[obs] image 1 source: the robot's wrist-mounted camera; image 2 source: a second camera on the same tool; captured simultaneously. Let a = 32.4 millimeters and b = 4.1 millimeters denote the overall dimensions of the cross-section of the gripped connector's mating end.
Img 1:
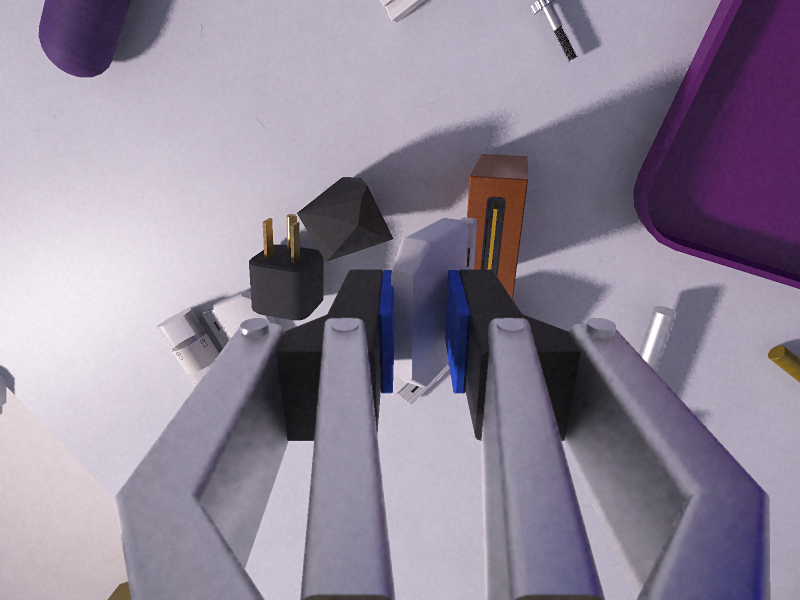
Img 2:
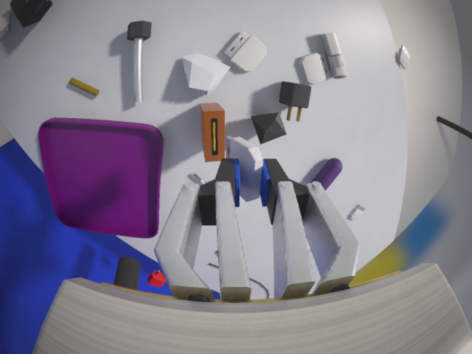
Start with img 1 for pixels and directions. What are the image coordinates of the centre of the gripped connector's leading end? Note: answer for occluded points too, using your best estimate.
(466, 275)
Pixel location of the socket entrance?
(491, 247)
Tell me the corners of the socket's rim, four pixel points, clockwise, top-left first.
(489, 198), (503, 199), (493, 292), (480, 291)
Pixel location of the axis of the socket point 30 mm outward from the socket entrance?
(485, 280)
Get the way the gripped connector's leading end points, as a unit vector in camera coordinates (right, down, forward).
[0.50, -0.37, 0.78]
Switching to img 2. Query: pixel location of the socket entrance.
(214, 137)
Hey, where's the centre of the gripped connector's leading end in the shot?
(228, 157)
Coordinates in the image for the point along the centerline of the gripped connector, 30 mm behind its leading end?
(252, 176)
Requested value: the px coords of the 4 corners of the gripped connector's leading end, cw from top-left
(225, 136), (230, 135), (230, 176), (225, 178)
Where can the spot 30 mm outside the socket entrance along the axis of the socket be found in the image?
(219, 150)
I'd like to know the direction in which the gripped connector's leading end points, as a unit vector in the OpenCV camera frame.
[-0.50, -0.45, 0.74]
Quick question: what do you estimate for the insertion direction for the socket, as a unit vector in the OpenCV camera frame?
[-0.22, -0.51, 0.84]
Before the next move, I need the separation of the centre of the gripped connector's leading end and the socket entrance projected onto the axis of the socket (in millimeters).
37 mm
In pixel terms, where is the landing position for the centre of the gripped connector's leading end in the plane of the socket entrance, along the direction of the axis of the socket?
(220, 140)
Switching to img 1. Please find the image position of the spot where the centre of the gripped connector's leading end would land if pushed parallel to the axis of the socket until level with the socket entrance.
(478, 236)
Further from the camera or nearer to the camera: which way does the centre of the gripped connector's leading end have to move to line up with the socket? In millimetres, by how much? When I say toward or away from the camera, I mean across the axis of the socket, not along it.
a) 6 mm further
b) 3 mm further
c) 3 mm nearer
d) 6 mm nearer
b
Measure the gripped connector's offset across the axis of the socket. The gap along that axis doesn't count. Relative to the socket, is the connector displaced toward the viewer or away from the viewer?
Toward the viewer
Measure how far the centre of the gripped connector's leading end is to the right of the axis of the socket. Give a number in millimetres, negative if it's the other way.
-5
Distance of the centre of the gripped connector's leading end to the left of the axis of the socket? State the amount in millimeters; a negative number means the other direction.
5
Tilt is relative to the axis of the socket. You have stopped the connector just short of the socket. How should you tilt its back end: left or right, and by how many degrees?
Right, 17.3°
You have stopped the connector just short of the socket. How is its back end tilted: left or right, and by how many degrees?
Left, 17.3°
